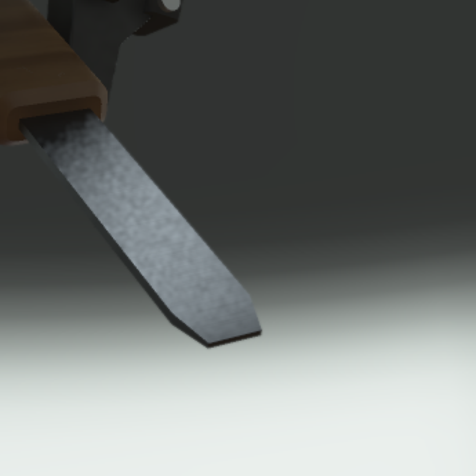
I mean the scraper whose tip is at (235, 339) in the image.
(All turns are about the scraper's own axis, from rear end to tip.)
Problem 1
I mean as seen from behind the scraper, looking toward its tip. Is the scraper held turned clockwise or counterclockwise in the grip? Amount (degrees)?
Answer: 23.9° clockwise
